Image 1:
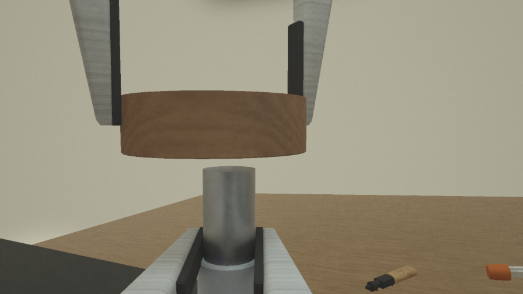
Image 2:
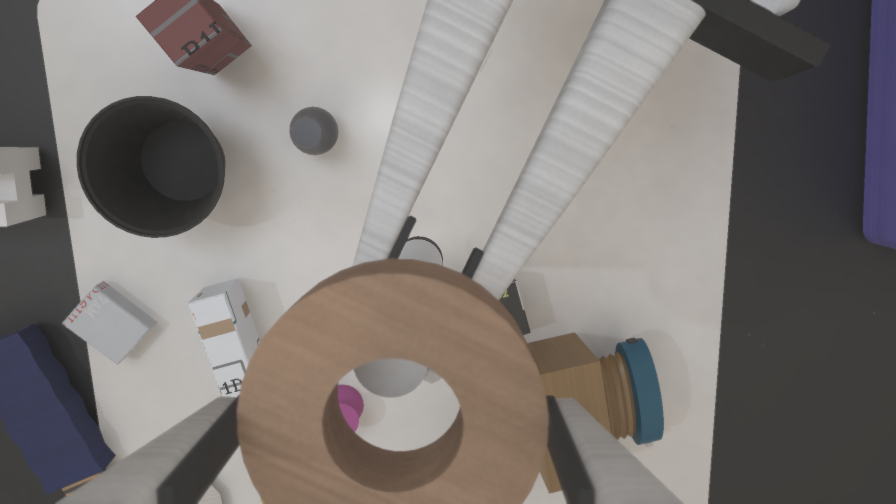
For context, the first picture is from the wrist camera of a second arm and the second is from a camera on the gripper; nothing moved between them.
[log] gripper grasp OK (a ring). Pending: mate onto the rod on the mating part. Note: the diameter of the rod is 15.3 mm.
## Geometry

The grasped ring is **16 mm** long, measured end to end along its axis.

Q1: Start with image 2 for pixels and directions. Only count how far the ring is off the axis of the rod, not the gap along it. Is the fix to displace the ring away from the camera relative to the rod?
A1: No
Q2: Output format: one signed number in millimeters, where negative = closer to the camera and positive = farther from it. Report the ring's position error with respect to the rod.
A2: 4.0
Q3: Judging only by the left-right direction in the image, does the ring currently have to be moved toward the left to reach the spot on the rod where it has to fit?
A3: Yes
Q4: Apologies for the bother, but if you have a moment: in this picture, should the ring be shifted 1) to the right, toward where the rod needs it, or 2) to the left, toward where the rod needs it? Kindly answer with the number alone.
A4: 2
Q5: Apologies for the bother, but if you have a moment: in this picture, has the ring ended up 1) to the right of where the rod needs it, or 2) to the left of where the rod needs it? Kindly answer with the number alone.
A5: 1
